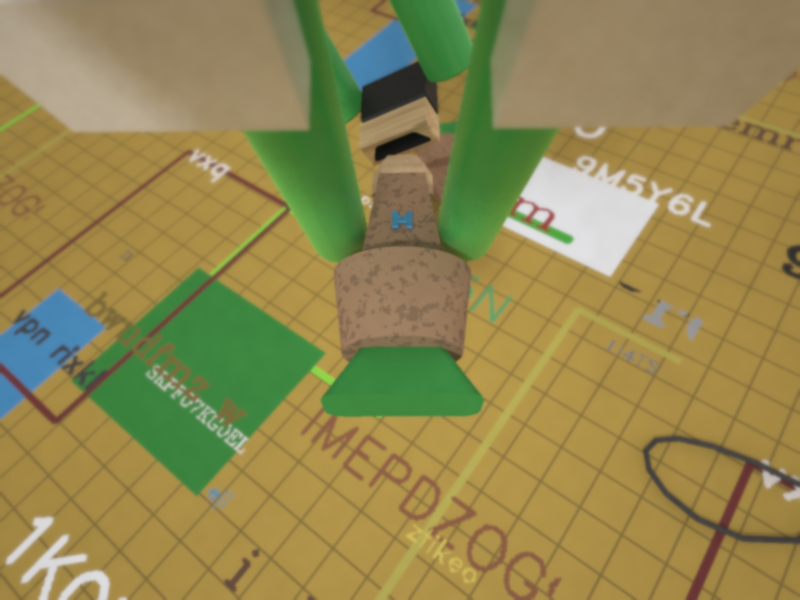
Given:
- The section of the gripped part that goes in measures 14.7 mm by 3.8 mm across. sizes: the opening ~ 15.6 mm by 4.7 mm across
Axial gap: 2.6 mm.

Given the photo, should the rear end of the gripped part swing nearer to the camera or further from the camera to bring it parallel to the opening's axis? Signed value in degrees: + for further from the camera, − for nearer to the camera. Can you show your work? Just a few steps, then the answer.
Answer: If it were straight, the gripped part would be seen about 46° from end-on
It's seen about 46° from end-on
Its rear end leans 46 - 46 = 0°
Final answer: 0

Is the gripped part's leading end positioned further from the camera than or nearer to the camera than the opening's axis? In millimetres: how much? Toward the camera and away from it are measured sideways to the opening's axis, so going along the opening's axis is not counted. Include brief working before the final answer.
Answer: Tip at [402, 159], opening at [399, 145]
Gap along the axis ≈ 2.6 mm
Pushed straight in, it lands at [402, 151]
Its miss has a component of 5.8 px further from the camera
Scale that way ≈ 2.97 px/mm
Offset = 5.8 / 2.97 = 2.0 mm
Final answer: Further, 2.0 mm

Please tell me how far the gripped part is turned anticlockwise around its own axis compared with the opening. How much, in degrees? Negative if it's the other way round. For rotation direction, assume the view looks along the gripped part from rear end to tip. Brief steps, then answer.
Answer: Across its tip, its midline runs from [382, 159] to [422, 158]
Matched to the opening, that would run from [385, 165] to [420, 152]
So it's rolled about 28° clockwise
Final answer: -28
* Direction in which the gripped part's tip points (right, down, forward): [0.00, -0.87, 0.50]
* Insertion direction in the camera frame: [0.00, -0.87, 0.50]
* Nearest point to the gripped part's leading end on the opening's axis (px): [399, 153]
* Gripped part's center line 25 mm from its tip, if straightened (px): [402, 242]
